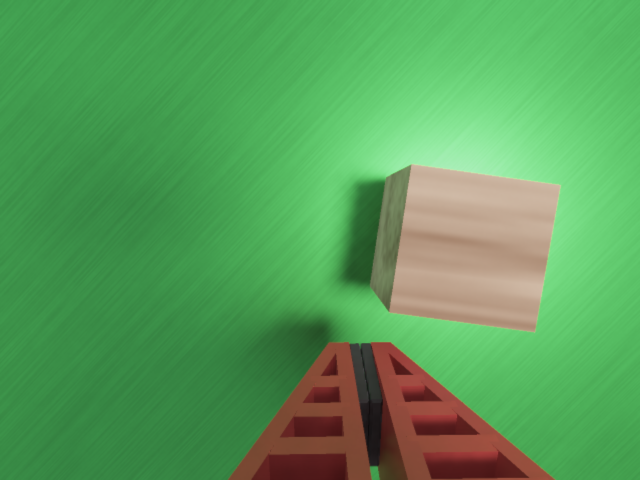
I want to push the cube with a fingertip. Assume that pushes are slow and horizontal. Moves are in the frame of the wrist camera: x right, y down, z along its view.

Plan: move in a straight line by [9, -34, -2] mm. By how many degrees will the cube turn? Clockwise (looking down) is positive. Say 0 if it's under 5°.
46

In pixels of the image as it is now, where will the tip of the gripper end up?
[399, 230]

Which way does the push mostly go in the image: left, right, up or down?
up

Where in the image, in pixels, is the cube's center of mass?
[450, 243]

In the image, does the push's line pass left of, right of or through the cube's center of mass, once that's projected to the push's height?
Left of it

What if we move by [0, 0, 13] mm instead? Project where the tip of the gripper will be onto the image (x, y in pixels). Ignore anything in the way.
[354, 357]
